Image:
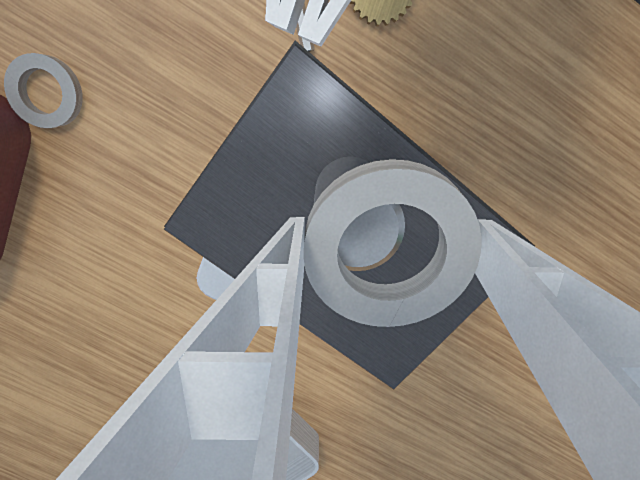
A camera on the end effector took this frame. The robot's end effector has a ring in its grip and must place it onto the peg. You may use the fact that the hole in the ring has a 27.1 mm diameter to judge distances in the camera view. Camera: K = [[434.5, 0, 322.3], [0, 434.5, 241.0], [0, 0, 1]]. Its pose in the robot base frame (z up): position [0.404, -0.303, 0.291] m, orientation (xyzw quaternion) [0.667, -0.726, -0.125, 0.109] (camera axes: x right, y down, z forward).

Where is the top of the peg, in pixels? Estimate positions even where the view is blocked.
[358, 230]
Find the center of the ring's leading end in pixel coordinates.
[387, 240]
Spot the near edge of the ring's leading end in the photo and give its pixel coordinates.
[363, 164]
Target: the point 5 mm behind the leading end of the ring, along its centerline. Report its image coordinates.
[390, 249]
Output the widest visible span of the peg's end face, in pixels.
80
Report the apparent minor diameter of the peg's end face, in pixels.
76
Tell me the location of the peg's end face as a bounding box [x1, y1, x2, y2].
[318, 190, 398, 267]
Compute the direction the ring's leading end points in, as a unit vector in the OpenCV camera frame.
[0.01, -0.44, 0.90]
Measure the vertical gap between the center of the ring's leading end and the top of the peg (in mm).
2.8
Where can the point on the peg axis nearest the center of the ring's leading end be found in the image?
[359, 233]
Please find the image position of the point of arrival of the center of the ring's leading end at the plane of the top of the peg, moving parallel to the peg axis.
[386, 237]
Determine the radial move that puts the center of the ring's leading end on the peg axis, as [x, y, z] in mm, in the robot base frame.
[2.6, 7.4, 0.0]
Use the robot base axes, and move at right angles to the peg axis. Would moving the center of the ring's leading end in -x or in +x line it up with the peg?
+x
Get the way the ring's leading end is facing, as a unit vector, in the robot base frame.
[0.12, -0.01, -0.99]
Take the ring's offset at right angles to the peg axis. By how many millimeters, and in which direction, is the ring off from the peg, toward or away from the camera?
4.3 mm away from the camera
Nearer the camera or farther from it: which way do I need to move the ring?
Nearer the camera.
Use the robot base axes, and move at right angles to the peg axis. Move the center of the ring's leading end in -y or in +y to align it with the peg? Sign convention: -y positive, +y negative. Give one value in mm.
-7.4
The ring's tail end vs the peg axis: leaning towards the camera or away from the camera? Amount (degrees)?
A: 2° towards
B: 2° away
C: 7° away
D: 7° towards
C
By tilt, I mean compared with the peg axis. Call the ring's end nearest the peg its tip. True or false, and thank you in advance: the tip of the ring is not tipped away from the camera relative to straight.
True
